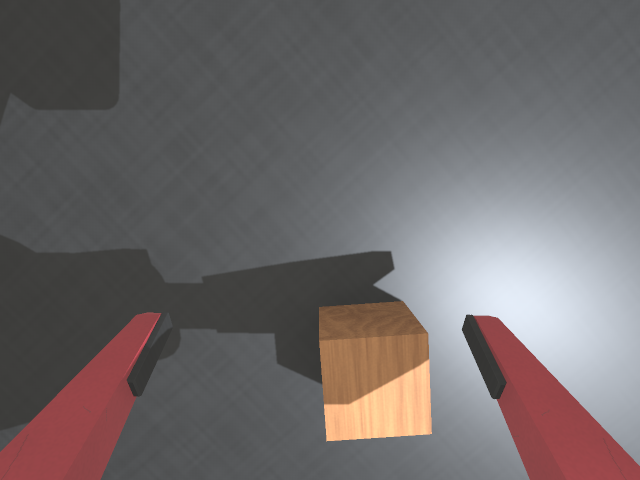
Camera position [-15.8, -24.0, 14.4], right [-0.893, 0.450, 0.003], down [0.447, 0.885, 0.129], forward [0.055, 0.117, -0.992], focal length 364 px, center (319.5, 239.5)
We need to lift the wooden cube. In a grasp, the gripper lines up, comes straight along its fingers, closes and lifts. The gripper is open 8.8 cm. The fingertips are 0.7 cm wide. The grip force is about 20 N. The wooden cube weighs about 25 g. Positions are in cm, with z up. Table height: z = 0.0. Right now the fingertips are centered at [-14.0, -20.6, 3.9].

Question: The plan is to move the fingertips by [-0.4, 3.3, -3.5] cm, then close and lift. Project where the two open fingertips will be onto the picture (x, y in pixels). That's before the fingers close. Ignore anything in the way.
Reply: [254, 355] and [470, 357]

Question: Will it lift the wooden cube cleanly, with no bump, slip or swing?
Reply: Yes.
